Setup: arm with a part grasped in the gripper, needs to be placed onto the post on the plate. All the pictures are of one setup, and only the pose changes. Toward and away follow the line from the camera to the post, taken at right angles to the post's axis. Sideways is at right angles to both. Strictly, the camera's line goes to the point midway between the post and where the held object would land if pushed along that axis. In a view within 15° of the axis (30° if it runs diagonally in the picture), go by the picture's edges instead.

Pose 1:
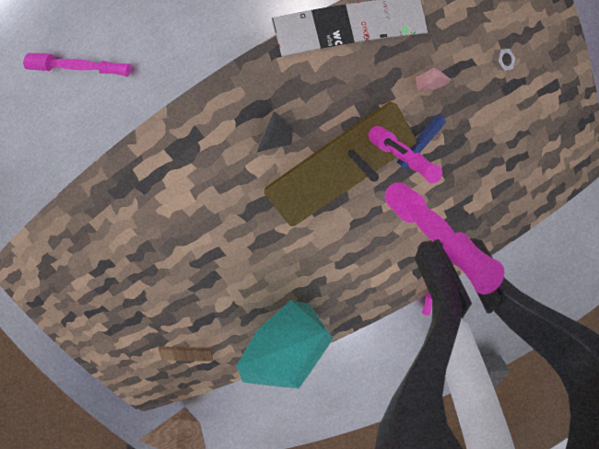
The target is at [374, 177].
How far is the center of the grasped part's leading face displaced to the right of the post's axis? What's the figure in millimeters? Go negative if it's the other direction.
1.5
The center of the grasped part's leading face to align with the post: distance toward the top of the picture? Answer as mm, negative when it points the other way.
-1.7
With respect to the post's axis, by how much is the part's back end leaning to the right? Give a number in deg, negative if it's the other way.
-6
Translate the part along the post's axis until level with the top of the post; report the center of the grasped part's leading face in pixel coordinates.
[377, 174]

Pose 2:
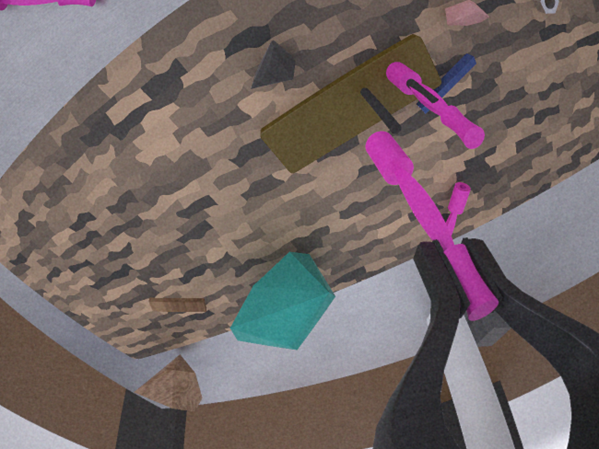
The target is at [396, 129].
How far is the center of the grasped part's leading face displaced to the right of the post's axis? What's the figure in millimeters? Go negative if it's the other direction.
-10.0
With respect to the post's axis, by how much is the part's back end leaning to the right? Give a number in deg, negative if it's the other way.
2
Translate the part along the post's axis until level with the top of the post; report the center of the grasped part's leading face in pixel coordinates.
[375, 138]

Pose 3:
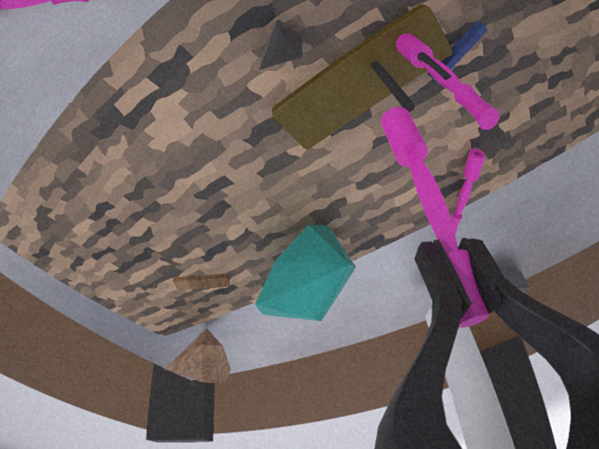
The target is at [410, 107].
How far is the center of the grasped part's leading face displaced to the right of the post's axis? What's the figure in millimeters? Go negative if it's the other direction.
-8.1
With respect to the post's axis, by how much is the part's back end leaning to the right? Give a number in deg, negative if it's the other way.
-5
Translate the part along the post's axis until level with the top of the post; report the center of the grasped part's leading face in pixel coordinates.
[388, 109]

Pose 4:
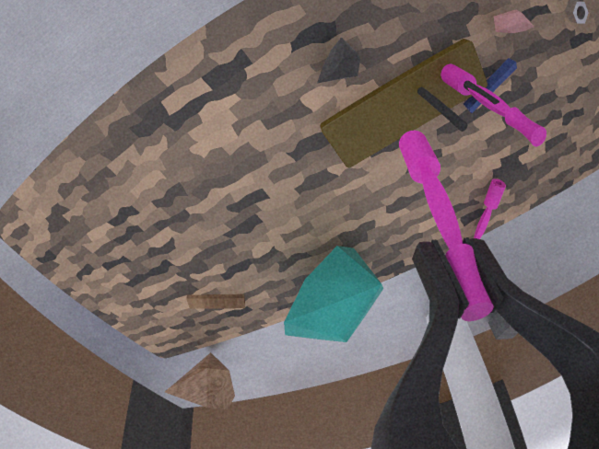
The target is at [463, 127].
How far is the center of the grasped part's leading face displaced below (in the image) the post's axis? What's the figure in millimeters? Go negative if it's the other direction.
22.7
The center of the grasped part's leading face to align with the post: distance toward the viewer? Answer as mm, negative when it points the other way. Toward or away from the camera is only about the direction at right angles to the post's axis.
-21.2
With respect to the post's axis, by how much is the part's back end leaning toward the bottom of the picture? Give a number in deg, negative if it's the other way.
7
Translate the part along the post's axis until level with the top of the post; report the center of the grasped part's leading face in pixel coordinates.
[405, 134]

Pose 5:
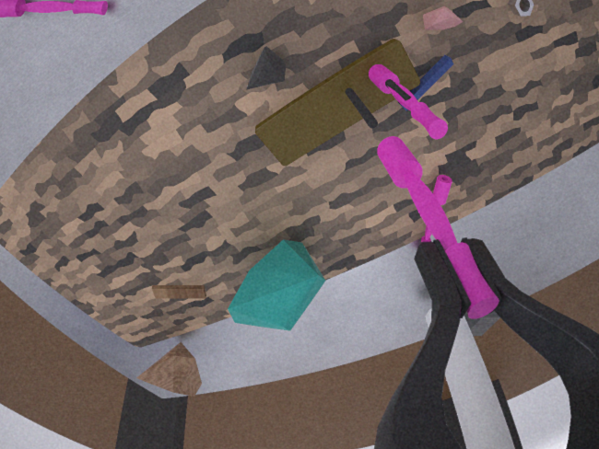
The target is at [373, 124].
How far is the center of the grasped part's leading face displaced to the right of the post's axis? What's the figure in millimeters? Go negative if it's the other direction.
0.0
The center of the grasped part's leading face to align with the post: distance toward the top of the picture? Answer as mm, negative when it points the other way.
0.0
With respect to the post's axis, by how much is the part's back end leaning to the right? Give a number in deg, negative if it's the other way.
0
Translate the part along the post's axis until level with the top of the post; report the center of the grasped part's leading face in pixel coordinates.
[373, 124]
